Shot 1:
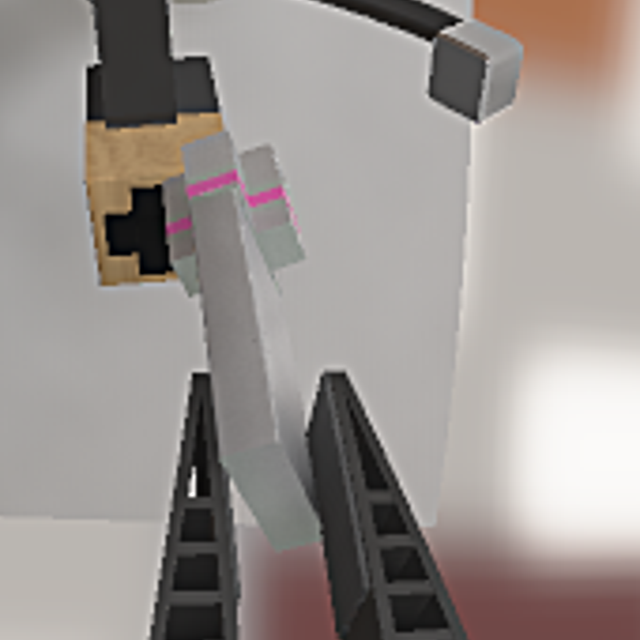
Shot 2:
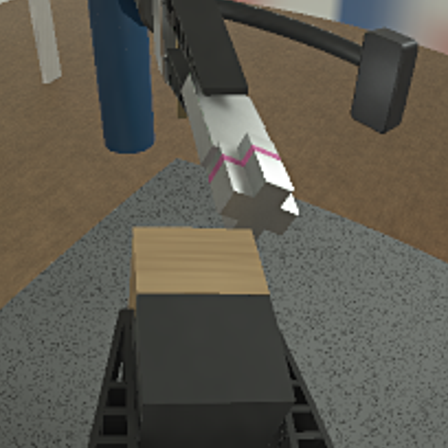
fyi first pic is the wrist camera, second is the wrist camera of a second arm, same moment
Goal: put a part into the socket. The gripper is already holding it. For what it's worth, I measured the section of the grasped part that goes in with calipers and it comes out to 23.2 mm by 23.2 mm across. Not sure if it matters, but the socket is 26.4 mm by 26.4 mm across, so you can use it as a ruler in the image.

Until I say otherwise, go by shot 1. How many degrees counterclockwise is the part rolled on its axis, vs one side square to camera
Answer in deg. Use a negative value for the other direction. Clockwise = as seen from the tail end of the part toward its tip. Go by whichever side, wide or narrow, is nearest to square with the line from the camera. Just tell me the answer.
11
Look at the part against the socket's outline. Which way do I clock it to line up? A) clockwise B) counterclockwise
A
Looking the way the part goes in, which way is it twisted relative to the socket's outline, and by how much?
Counterclockwise, 19°
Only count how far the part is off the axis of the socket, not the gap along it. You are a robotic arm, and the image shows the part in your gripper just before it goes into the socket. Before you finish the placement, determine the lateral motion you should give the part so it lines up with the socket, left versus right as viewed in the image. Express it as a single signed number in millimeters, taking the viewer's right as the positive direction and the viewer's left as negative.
-14.4 mm
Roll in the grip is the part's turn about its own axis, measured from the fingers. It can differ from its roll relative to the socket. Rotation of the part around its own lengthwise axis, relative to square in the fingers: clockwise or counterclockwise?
Counterclockwise
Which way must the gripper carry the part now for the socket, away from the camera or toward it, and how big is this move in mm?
Away from the camera, 20.4 mm.
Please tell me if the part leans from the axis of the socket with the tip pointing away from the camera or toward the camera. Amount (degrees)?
0°
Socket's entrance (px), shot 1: (163, 231)
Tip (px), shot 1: (223, 178)
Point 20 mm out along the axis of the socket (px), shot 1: (168, 290)
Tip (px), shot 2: (259, 214)
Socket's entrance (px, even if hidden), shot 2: (186, 269)
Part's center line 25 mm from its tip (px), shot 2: (243, 165)
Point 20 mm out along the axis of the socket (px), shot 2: (179, 224)
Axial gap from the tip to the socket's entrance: 10.4 mm
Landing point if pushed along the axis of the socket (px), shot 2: (267, 238)
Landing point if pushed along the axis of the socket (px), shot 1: (218, 150)
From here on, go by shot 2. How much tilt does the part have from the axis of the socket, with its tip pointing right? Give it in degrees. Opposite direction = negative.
0
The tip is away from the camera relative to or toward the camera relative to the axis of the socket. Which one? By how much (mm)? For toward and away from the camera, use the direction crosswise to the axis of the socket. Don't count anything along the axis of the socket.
Toward, 5.2 mm
